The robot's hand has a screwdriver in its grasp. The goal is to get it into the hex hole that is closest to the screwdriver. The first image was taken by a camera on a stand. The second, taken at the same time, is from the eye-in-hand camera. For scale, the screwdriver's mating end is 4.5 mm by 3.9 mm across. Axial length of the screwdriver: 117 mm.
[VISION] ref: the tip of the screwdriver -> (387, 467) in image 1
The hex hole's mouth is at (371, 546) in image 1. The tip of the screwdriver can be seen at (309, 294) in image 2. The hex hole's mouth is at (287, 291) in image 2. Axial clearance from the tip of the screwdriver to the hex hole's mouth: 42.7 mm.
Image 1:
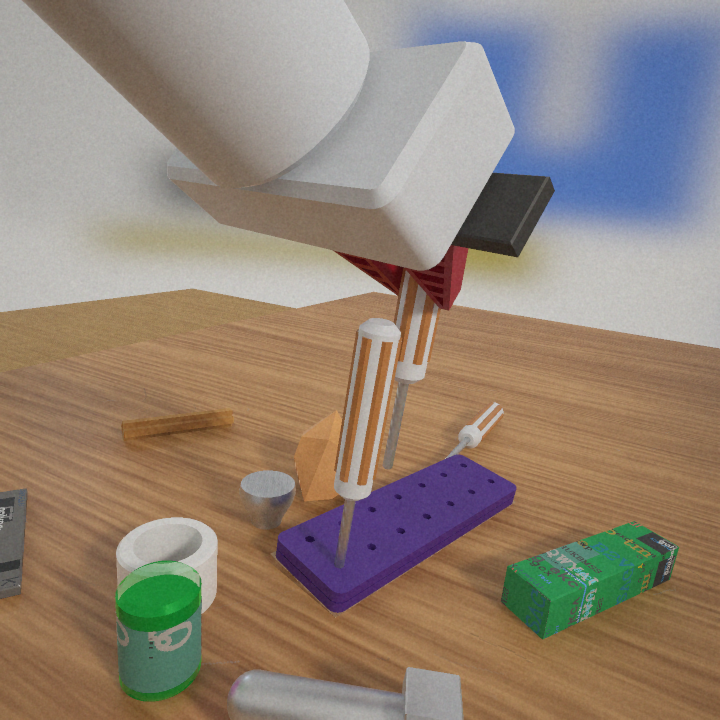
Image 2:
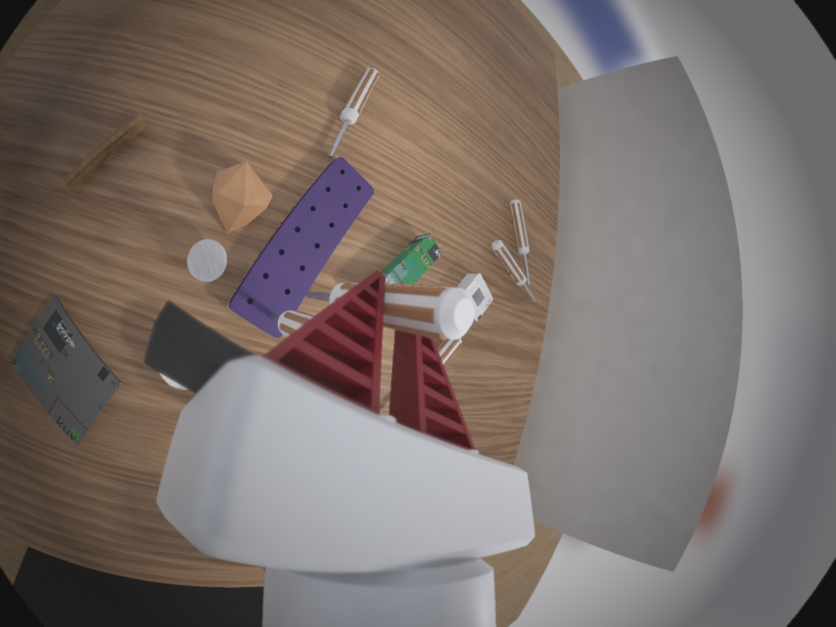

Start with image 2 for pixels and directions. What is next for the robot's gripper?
It's lined up and straight, so push it straight in.
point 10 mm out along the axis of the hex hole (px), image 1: (375, 528)
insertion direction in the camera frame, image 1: [-0.15, 0.93, 0.34]
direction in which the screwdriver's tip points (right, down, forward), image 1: [-0.15, 0.93, 0.33]
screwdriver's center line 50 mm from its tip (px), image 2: (349, 299)
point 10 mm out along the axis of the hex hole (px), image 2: (291, 292)
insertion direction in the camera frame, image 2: [-0.67, -0.09, 0.74]
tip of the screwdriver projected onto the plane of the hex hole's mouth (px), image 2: (287, 291)
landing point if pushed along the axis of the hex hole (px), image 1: (371, 546)
